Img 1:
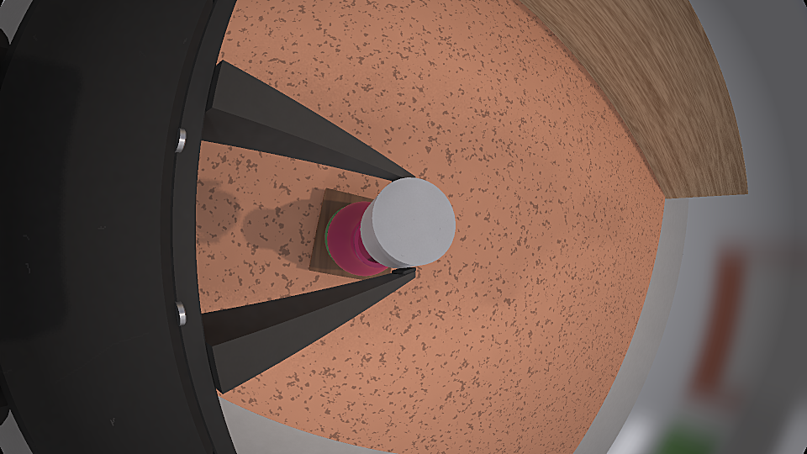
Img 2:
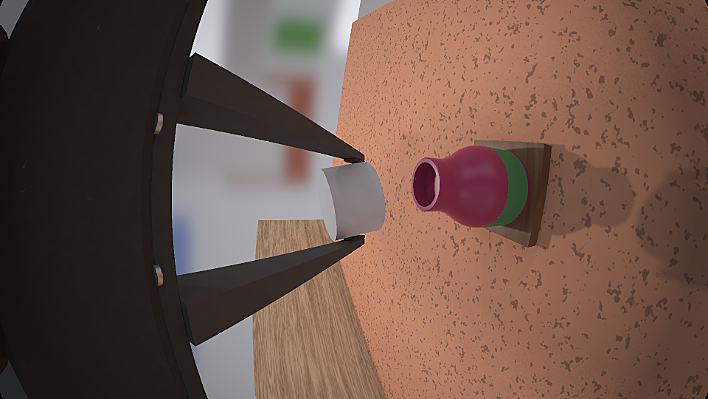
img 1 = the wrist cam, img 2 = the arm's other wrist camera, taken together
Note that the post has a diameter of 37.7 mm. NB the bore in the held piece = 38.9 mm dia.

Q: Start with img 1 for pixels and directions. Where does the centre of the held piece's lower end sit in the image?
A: [397, 230]
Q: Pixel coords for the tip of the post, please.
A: [379, 241]
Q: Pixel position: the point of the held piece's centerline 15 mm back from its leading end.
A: [406, 225]
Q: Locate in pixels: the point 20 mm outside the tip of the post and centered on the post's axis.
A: [387, 243]
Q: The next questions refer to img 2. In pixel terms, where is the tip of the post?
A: [424, 184]
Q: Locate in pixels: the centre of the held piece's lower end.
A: [370, 196]
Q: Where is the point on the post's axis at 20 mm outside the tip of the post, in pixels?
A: [398, 183]
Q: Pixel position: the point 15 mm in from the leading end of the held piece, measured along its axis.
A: [347, 200]
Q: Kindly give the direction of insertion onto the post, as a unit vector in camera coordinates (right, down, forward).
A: [0.96, 0.00, 0.29]
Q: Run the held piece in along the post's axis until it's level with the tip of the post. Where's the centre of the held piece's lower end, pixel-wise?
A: [424, 196]
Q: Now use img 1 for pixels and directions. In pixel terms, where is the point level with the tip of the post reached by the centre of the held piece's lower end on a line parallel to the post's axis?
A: [379, 229]
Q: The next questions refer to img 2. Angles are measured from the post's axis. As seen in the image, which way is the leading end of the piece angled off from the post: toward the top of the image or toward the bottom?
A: top
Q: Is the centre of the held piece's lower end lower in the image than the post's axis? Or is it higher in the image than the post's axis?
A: Lower
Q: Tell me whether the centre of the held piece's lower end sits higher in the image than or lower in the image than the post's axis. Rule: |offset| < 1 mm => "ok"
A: Lower
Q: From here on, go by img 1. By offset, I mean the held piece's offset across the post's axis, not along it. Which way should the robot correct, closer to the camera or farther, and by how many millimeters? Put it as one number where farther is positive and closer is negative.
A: +1.3 mm
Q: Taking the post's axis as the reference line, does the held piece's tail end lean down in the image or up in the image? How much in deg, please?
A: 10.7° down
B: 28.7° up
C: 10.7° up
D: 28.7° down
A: C
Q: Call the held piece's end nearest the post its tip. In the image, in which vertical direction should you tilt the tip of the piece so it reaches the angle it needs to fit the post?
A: Up
